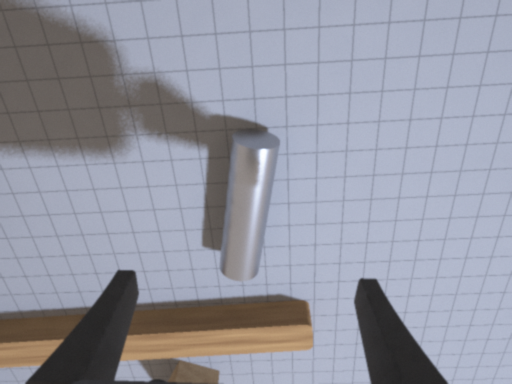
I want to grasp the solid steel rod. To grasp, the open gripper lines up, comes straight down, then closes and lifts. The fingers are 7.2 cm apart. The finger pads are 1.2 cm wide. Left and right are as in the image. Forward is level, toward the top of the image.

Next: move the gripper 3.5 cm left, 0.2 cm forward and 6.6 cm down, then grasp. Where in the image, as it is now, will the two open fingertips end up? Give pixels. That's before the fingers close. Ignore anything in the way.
(98, 176) and (252, 182)

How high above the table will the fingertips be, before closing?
0.4 cm

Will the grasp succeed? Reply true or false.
false

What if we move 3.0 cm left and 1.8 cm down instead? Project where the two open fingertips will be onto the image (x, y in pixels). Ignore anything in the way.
(69, 246) and (265, 253)

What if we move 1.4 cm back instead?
(143, 313) and (350, 320)
